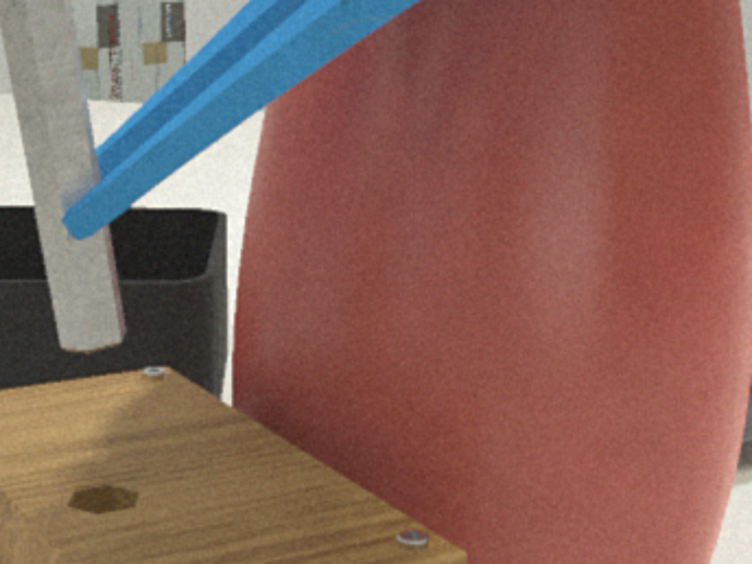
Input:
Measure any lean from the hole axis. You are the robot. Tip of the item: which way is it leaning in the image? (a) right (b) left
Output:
a
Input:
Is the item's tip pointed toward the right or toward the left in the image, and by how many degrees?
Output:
Toward the right, 7°
